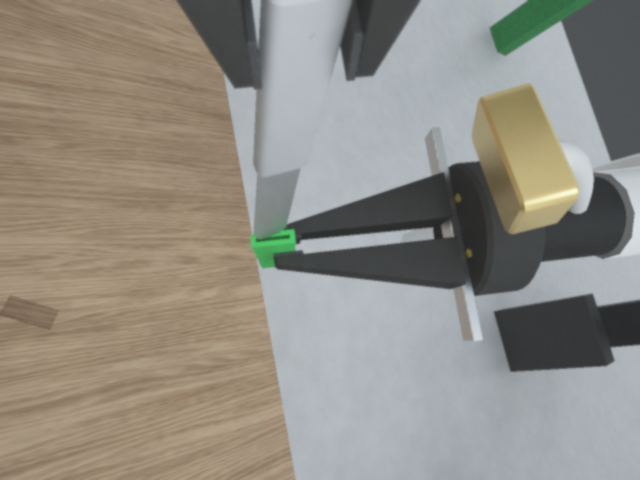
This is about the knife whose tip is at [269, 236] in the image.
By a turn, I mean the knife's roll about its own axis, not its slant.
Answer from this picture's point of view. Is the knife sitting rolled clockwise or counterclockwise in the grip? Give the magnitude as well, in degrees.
13° counterclockwise

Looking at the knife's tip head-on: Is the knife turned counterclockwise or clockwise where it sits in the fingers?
Clockwise
